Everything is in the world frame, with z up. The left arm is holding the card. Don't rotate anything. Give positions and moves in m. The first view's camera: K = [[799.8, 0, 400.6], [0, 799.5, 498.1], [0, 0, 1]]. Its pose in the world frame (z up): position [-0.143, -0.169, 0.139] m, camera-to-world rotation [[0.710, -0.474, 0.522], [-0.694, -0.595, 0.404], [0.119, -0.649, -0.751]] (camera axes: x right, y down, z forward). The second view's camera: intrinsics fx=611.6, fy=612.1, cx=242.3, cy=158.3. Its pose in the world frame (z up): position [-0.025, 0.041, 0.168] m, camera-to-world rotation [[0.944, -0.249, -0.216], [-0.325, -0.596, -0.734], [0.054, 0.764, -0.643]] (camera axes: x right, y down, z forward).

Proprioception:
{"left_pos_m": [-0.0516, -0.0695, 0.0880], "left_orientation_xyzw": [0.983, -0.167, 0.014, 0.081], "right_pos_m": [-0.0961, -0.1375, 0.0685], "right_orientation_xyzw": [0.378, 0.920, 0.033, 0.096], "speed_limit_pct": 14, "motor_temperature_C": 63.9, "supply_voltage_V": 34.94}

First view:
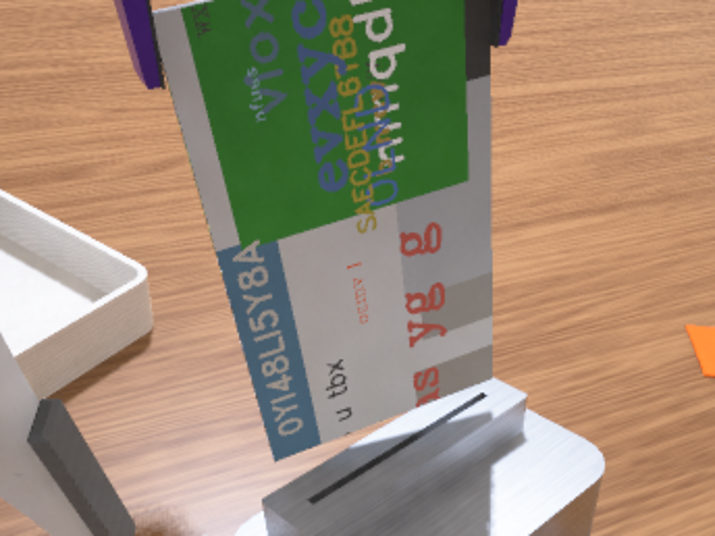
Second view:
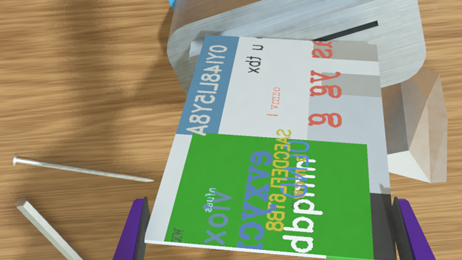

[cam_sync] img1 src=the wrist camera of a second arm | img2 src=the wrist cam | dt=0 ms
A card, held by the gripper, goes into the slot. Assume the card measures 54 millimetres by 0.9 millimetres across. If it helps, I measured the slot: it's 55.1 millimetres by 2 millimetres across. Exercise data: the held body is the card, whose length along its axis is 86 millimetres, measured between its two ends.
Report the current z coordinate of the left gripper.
0.0880
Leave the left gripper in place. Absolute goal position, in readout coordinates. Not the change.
[-0.0516, -0.0695, 0.0880]
